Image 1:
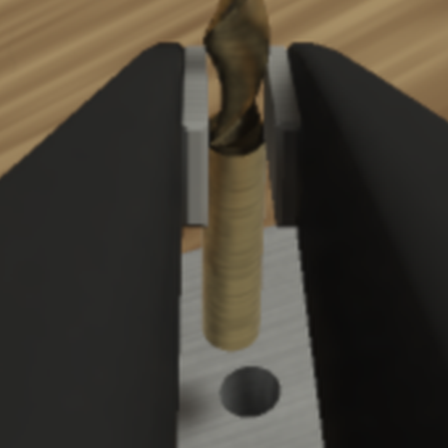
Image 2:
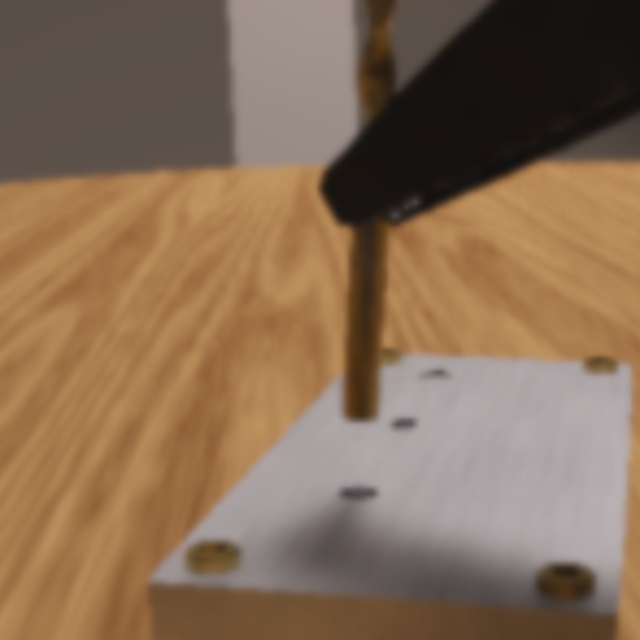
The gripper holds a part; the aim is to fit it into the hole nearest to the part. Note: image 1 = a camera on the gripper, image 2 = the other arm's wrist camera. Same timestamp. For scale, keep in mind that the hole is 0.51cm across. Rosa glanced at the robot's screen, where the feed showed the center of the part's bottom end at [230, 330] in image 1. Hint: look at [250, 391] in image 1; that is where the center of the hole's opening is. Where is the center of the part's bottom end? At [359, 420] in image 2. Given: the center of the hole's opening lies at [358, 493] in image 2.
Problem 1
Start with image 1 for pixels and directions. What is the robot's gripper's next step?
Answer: Swing the part's top 6.2° to the left and 2.2° further from the camera, pivoting on its bottom. Move the part 0.7 mm to the right and 0.7 mm further from the camera. Then push it straight in.
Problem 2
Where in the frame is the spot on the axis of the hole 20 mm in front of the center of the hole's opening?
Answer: [225, 238]
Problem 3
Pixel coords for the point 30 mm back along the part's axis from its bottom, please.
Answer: [235, 74]
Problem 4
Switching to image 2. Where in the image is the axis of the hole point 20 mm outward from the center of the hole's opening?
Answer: [354, 333]
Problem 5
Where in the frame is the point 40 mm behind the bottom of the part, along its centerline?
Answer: [377, 83]
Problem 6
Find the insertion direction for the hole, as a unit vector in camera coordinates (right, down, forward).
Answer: [0.04, 0.91, 0.41]
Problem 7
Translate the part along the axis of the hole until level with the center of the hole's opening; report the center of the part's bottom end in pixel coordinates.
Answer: [361, 495]
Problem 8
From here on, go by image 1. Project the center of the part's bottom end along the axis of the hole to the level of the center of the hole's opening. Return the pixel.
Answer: [242, 399]
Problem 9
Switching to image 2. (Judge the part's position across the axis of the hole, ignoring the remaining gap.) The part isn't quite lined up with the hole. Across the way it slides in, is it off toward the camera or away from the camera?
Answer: toward
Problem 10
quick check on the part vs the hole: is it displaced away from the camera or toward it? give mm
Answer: toward the camera, 0.9 mm
